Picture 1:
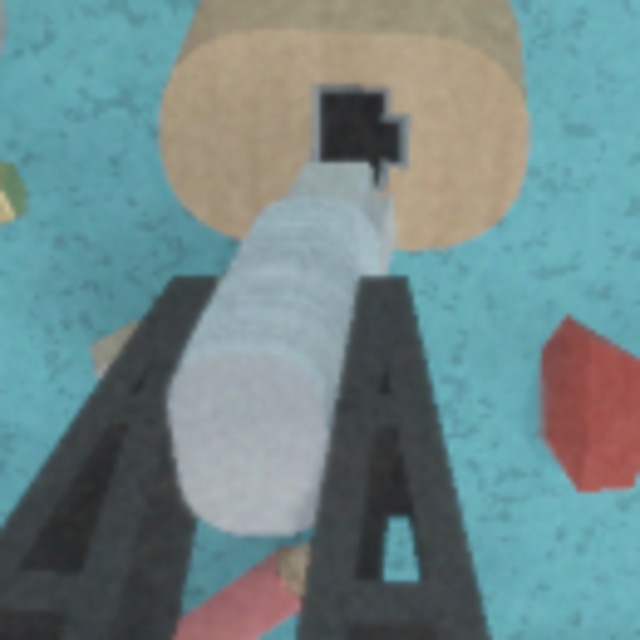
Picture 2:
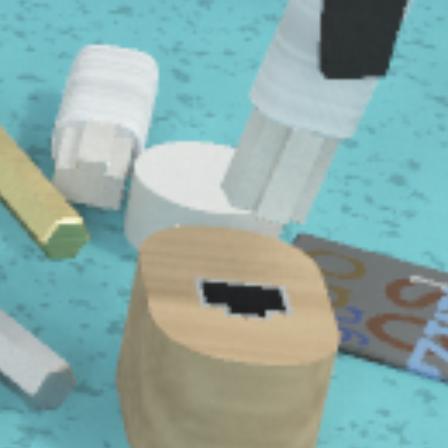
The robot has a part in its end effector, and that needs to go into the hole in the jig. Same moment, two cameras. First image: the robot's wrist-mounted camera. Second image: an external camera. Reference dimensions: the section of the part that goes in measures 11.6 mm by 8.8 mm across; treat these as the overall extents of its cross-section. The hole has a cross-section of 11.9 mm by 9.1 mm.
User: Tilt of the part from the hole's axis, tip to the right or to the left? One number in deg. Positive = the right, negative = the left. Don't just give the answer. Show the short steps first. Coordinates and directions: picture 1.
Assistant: Tip at [341, 216]
30 mm back along its center line: [288, 349]
If it were straight, that would be at [318, 415]
The difference has a component of 37.0 px to the left
At about 12.16 px/mm, that's 37.0 / 12.16 = 3.0 mm
Its tail end leans asin(3.0 / 30) = 6° that way, so its tip points to the right
=> 6
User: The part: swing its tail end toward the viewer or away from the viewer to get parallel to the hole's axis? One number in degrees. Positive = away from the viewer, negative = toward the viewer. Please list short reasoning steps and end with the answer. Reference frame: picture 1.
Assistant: If it were straight, the part would be seen about 34° from end-on
It's seen about 23° from end-on
Its tail end leans 34 - 23 = 11° toward the viewer, so its tip points away from the viewer
=> 11
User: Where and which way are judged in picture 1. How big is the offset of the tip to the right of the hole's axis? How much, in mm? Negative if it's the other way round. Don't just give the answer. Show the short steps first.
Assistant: Tip at [341, 216], hole at [350, 138]
Gap along the axis ≈ 15.6 mm
Pushed straight in, it lands at [350, 139]
Its miss has a component of 0.2 px to the right
Scale that way ≈ 9.03 px/mm
Offset = 0.2 / 9.03 = 0.0 mm
=> 0.0
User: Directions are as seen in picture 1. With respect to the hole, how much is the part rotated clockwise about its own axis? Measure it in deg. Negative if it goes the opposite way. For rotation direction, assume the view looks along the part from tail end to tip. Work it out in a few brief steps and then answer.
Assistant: Across its tip, its midline runs from [298, 217] to [384, 216]
Matched to the hole, that would run from [298, 213] to [384, 220]
So it's rolled about 6° anticlockwise
=> -6
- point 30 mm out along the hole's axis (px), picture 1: [330, 301]
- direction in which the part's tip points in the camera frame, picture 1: [0.01, -0.48, 0.88]
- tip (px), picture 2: [261, 206]
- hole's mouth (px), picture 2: [243, 296]
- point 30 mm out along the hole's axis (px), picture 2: [279, 120]
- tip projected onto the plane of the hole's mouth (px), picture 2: [242, 296]
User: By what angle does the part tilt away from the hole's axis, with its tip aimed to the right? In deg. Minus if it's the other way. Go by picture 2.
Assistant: -11
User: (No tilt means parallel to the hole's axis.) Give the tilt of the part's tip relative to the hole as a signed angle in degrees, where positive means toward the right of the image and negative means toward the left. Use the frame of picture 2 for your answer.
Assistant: -11°
